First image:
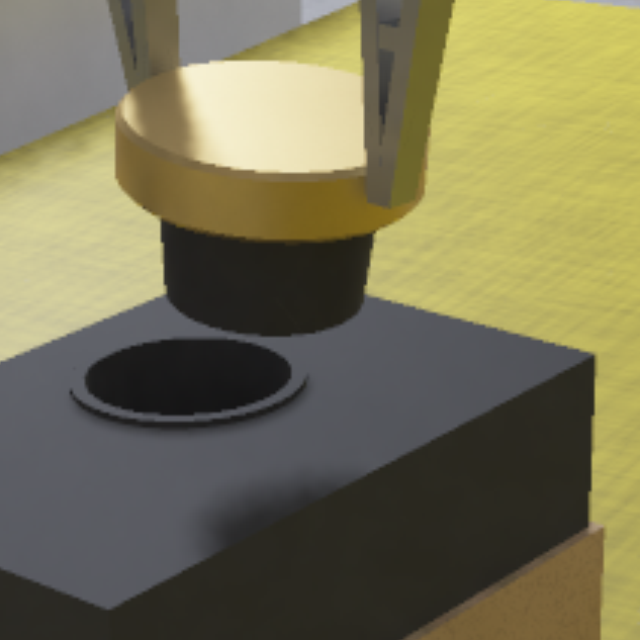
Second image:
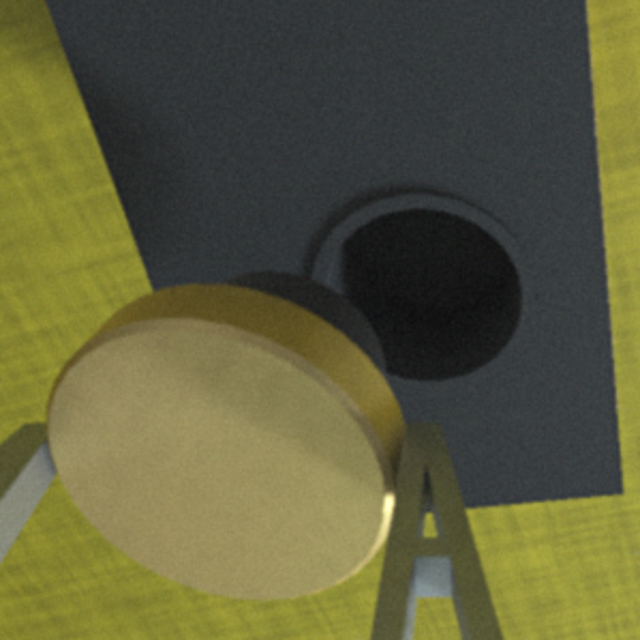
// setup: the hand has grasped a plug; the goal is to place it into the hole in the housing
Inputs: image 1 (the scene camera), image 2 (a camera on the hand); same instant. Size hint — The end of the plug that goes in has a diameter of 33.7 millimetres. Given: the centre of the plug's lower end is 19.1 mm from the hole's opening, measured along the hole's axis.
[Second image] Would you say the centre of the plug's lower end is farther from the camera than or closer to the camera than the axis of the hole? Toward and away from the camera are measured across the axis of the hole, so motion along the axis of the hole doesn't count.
farther
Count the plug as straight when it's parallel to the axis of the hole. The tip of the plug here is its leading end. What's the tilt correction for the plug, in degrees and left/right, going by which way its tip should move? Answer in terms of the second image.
7° left
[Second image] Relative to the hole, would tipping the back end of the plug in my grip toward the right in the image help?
Yes
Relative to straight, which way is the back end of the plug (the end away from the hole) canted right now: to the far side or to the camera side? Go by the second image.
Far side
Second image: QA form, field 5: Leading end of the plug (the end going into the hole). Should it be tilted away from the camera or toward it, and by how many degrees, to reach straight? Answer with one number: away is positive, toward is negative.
2°
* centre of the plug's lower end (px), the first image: (264, 292)
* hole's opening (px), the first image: (187, 374)
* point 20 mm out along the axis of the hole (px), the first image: (181, 257)
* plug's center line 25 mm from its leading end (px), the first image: (272, 137)
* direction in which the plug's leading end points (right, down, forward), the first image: [-0.06, 0.80, 0.60]
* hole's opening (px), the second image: (424, 299)
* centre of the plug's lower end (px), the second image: (288, 359)
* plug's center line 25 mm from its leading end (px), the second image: (227, 460)
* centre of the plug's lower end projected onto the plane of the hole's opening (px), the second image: (310, 300)
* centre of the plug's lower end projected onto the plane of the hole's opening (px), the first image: (268, 406)
